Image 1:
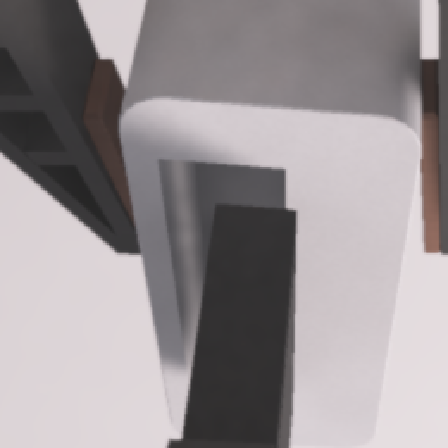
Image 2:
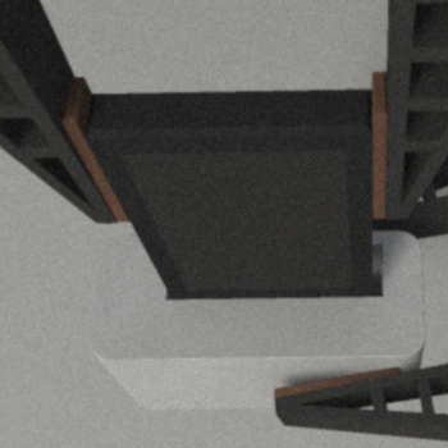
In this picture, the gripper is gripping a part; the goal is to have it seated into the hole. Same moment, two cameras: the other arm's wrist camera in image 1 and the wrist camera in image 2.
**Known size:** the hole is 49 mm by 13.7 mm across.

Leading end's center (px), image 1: (260, 316)
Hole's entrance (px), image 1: (230, 296)
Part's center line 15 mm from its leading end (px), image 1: (249, 420)
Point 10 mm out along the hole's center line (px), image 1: (222, 362)
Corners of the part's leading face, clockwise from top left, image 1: (225, 204), (289, 209), (287, 400), (238, 398)
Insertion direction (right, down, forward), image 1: [-0.02, -0.83, 0.56]
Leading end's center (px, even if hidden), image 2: (273, 281)
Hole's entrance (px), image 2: (275, 271)
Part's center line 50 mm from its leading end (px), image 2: (237, 142)
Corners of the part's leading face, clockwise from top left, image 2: (180, 269), (367, 266), (368, 294), (177, 296)
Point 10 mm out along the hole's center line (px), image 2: (270, 250)
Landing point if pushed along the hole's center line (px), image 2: (274, 287)
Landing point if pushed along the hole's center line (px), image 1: (262, 298)
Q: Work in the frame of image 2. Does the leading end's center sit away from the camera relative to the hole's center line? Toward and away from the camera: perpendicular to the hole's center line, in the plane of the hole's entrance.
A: No
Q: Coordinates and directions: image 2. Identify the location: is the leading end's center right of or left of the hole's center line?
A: Left
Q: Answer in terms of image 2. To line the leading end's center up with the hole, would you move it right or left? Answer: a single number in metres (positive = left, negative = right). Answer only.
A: -0.0011
